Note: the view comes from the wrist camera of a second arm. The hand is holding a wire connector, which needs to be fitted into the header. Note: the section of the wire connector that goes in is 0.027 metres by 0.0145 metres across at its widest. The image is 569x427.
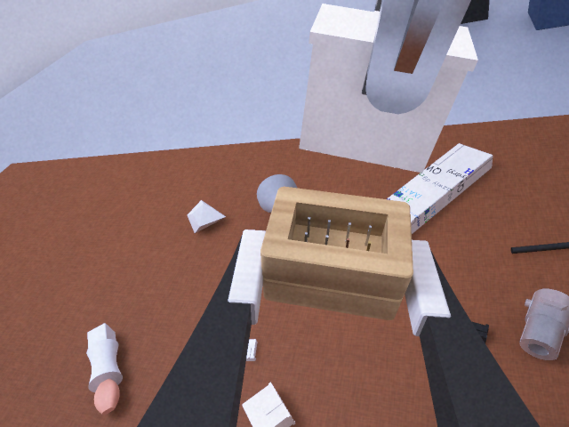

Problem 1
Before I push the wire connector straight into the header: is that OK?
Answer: Not yet. Tilt the wire connector's back end 5° left, pivoting on its leading end. Move the wire connector 2 mm left. Then push it straight in.

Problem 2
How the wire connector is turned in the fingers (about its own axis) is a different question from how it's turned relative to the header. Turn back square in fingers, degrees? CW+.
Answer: -2°

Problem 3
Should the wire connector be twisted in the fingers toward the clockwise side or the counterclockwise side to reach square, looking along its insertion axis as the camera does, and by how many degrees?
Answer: the counterclockwise side, 2 degrees

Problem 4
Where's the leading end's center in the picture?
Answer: (362, 142)

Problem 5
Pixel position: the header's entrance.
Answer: (339, 226)

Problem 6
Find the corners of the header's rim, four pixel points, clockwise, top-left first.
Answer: (296, 202), (387, 214), (387, 253), (287, 239)

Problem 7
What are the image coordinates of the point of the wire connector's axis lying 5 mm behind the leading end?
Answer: (367, 123)

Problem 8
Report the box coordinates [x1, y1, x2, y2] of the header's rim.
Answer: [287, 202, 387, 253]

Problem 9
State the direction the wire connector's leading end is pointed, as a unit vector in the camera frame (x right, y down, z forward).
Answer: [-0.08, 0.69, 0.72]

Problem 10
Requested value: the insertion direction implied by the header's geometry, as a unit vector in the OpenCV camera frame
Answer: [0.00, 0.69, 0.73]

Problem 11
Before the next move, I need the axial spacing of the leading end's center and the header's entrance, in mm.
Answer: 30

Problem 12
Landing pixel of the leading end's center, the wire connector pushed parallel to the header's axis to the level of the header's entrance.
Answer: (346, 227)

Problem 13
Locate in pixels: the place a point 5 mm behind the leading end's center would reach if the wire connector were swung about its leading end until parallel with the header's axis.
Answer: (365, 123)

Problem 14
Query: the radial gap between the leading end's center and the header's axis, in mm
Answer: 2
